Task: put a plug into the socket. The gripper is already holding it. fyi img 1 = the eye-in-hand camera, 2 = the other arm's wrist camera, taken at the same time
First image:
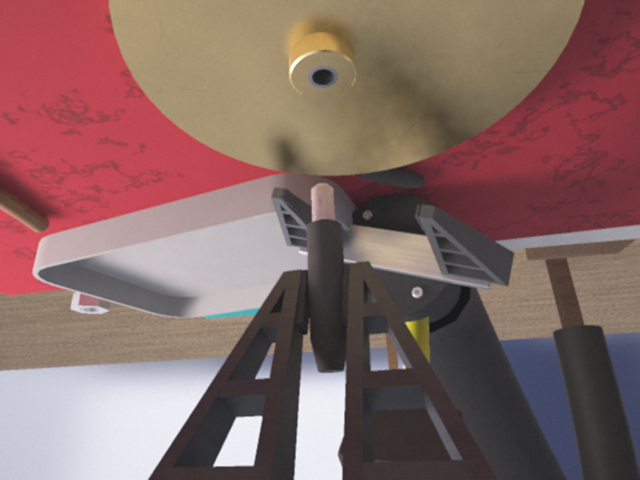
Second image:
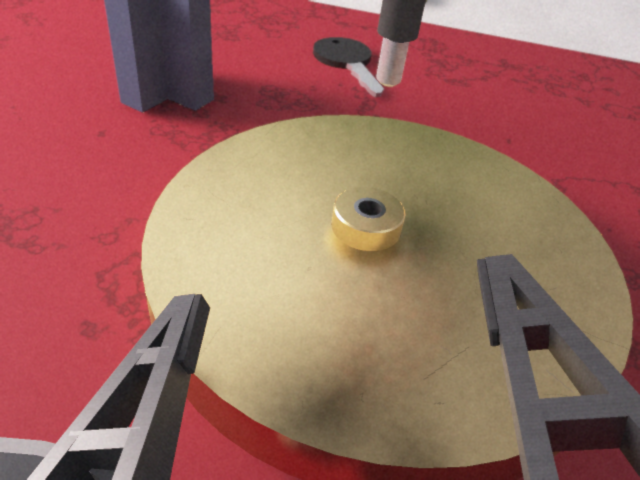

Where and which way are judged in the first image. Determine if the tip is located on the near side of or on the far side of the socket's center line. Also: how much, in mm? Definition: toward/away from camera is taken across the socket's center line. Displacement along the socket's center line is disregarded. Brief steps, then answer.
The first image: tip at [322, 187], socket at [323, 77]
The second image: tip at [388, 82], socket at [369, 207]
Let g be the gap along the axis, d the offset away from the first image's camera, and s the offset to the right in the first image
s ≈ -1.6 mm
In the first image it looks 25.9 mm out along the axis: 0.73 g + 0.69 d + 0.01 s = 25.9
In the second image it looks 27.9 mm out along the axis: 0.78 g - 0.6 d - 0.14 s = 27.9
Solving: g = 35.5 mm, d = 0.0 mm
Answer: 0.0 mm
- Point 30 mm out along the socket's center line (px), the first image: [327, 168]
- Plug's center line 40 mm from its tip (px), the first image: [330, 348]
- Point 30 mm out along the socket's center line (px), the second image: [390, 105]
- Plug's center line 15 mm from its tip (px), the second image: [401, 13]
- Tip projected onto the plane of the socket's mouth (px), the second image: [364, 206]
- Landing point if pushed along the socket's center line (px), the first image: [317, 77]
